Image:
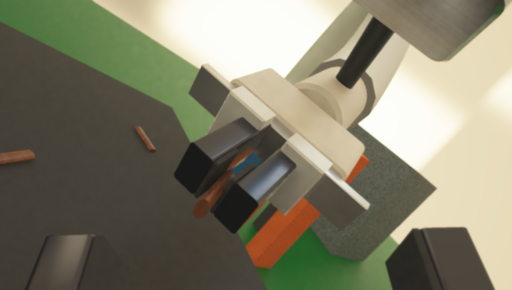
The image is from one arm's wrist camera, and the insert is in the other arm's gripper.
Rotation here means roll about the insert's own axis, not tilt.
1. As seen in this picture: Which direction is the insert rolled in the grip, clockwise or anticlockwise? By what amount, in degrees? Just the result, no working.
anticlockwise, 7 degrees
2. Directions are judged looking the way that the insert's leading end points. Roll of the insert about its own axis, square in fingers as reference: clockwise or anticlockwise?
clockwise
